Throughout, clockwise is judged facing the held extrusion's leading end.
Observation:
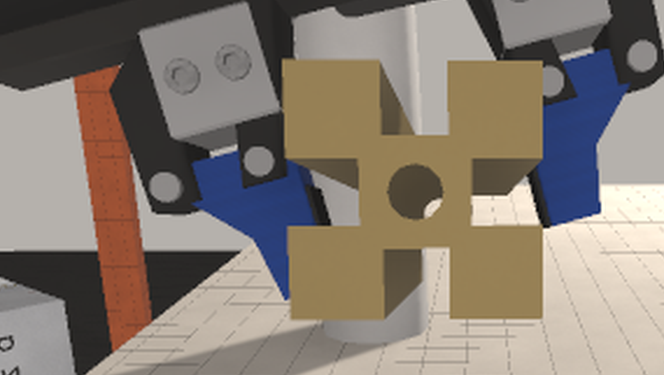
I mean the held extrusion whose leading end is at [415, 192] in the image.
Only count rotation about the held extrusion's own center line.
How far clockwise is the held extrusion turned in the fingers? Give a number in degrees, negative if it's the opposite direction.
15.1
